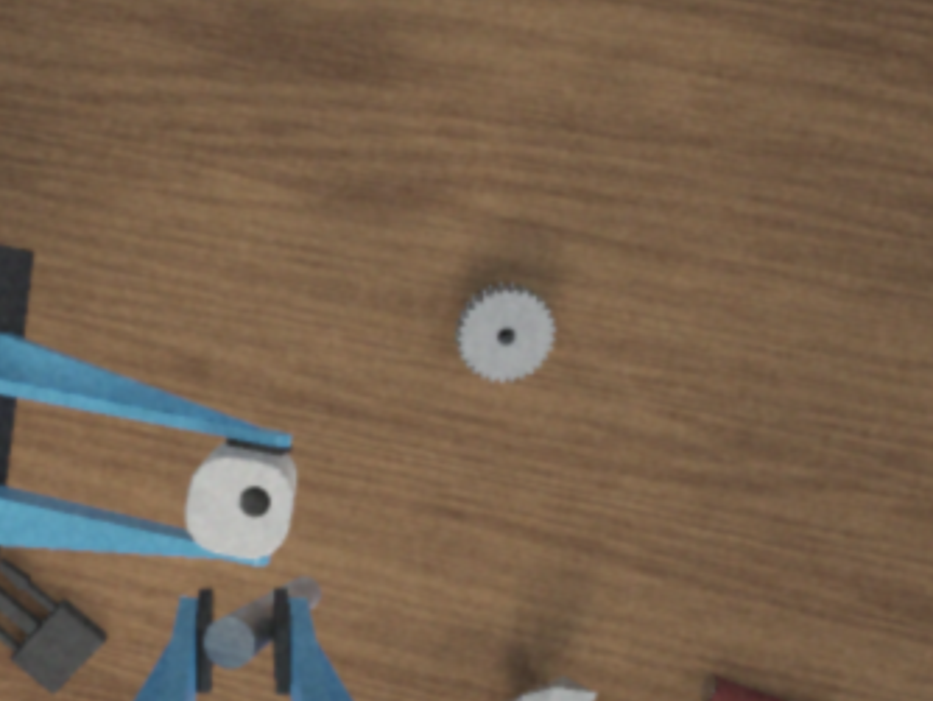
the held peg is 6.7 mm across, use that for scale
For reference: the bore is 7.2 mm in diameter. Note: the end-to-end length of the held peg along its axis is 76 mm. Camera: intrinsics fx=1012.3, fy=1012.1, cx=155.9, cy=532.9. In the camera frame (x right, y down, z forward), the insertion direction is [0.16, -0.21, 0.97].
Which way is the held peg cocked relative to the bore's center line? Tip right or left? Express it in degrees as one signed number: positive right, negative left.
7

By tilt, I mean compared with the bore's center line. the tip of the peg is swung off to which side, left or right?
right

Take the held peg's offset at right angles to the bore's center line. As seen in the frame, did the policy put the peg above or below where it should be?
Below

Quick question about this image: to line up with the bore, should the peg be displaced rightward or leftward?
It should be displaced leftward.

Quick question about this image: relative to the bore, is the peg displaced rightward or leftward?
It's displaced rightward.

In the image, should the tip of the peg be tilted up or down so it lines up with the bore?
up

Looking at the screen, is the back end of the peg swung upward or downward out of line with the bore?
upward
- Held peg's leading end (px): (304, 592)
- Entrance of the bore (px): (254, 501)
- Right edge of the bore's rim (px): (270, 502)
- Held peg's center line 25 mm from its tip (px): (286, 604)
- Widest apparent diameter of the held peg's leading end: 33 px
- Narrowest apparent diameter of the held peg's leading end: 33 px
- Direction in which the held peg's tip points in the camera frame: [0.27, -0.03, 0.96]
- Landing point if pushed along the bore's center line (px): (306, 566)
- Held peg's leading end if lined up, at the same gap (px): (247, 521)
